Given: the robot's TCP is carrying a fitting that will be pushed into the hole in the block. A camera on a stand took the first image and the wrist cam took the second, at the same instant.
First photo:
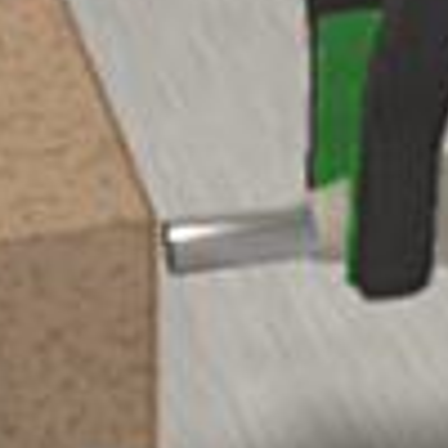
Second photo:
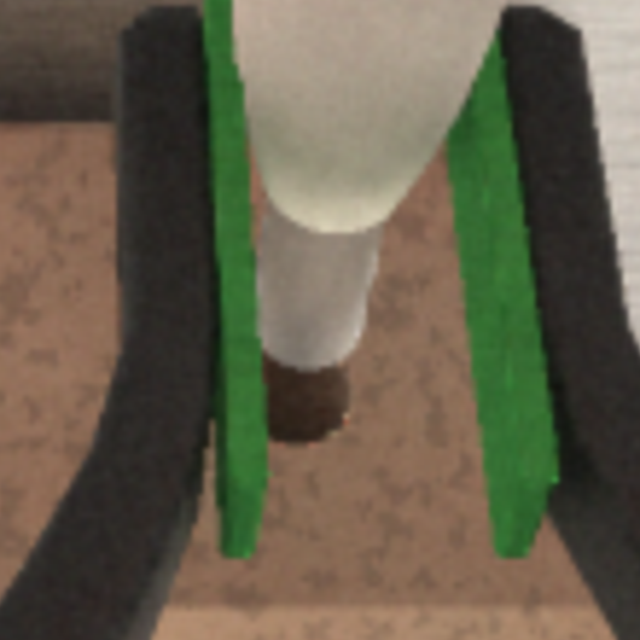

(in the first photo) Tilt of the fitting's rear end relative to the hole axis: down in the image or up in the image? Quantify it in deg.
0 degrees
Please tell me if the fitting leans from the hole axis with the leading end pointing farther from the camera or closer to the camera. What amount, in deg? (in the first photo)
0 degrees
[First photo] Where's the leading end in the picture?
(167, 247)
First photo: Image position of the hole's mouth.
(124, 237)
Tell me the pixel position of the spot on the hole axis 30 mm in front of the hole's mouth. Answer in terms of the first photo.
(398, 200)
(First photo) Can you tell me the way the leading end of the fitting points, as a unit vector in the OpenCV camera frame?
[-0.99, 0.14, -0.09]
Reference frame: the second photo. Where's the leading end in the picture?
(305, 321)
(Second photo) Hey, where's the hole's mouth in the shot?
(292, 390)
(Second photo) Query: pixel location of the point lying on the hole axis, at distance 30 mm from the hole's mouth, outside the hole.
(348, 89)
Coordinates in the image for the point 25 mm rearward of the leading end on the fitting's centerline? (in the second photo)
(352, 63)
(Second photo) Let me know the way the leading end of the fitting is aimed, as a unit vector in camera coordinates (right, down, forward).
[0.00, 0.60, 0.80]
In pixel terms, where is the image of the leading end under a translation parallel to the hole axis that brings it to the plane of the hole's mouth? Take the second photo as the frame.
(297, 361)
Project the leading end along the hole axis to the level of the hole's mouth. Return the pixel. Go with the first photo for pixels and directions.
(124, 253)
